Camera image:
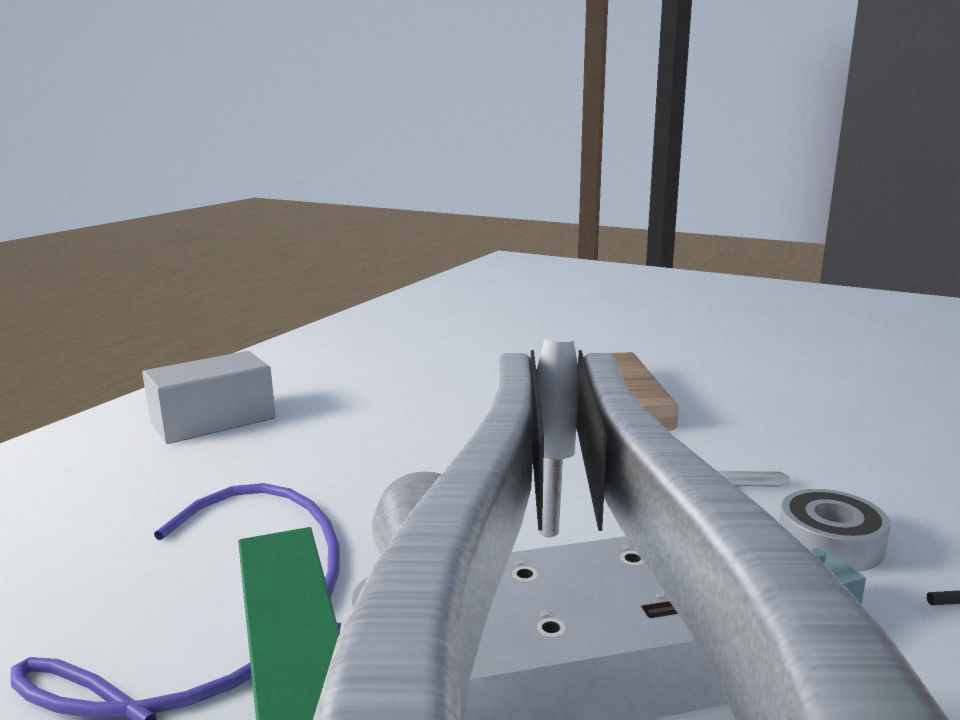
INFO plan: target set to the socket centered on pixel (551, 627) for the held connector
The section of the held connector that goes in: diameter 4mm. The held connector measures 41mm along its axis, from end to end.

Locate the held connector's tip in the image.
(549, 534)

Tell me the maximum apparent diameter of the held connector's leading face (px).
14 px

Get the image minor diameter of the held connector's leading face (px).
6 px

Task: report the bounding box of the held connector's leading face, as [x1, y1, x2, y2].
[542, 531, 555, 537]

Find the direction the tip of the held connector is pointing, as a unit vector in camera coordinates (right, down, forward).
[-0.03, 0.97, 0.23]

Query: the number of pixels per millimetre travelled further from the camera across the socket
2.8

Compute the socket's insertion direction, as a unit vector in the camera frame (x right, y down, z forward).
[0.01, 0.94, 0.33]

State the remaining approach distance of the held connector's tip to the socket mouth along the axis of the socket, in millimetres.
29.0 mm

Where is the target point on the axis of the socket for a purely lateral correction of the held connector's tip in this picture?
(553, 514)

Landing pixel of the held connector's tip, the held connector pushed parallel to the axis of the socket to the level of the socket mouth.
(546, 650)

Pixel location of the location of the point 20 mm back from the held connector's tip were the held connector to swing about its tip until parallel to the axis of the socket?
(551, 446)

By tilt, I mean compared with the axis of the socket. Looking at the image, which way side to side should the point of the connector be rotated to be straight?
Right

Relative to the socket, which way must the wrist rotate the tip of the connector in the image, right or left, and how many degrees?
Right, 2 degrees

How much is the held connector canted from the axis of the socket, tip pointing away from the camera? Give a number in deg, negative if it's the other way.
-6

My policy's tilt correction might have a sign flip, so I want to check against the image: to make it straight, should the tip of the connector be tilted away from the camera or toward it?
The tip should be tilted away from the camera.

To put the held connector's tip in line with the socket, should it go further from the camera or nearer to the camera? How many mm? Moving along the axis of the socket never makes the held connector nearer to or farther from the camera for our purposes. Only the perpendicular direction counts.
Further, 8.0 mm

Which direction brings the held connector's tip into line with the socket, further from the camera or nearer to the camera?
Further

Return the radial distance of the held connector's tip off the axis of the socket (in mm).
8.1 mm
